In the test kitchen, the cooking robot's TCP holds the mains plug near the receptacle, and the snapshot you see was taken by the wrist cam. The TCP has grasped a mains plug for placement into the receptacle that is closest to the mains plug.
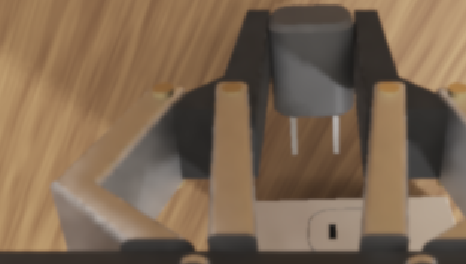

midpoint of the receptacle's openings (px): (351, 230)
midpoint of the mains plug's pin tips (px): (315, 148)
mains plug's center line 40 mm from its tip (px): (311, 28)
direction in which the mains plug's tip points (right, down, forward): [0.03, 0.92, 0.39]
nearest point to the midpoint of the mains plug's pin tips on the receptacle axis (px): (350, 145)
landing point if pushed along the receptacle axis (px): (319, 234)
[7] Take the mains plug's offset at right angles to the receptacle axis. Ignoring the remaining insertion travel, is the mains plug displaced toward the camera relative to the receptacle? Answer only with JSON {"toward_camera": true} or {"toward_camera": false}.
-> {"toward_camera": true}
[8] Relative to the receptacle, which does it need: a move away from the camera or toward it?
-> away
